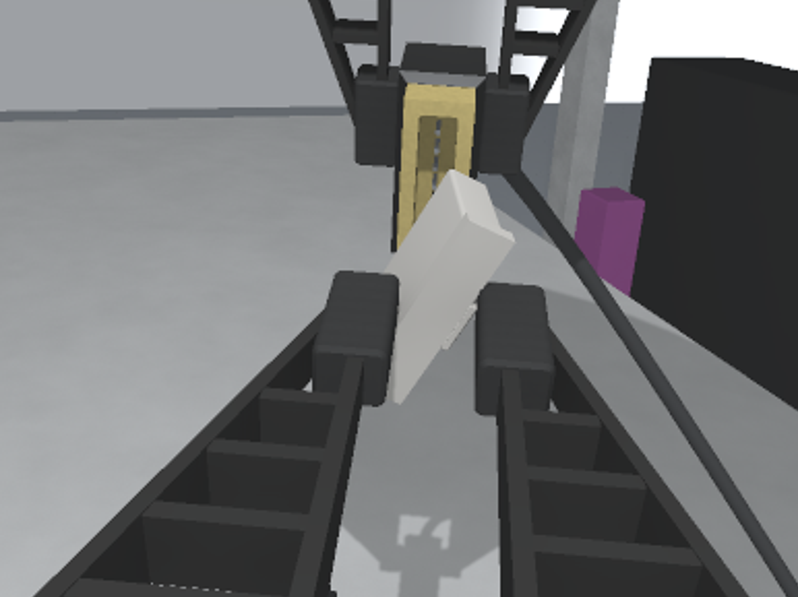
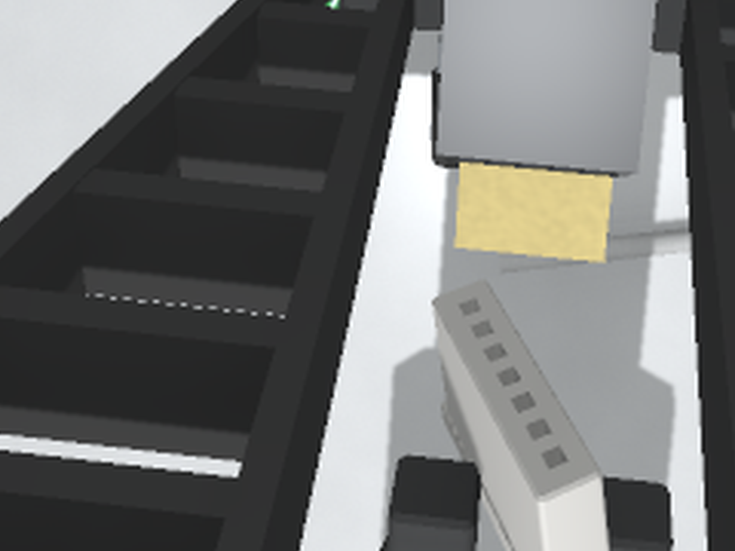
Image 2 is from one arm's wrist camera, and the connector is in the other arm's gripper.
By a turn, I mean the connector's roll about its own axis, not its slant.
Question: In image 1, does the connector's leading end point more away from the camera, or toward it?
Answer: away

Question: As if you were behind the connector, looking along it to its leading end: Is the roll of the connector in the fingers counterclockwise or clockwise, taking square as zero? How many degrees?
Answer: 27 degrees clockwise

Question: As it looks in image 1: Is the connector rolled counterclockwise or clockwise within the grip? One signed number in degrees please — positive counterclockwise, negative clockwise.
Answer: -27
